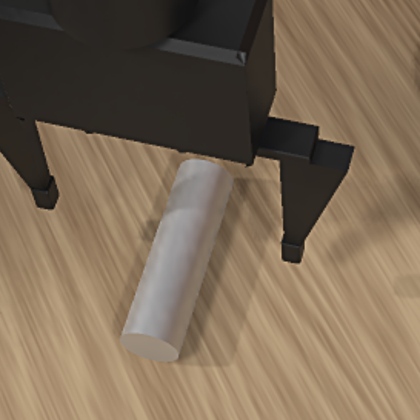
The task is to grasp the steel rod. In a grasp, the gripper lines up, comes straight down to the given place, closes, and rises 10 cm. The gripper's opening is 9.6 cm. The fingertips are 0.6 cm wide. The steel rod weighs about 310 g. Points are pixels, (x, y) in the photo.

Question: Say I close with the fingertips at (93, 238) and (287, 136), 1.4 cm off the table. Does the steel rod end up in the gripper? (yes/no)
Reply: no
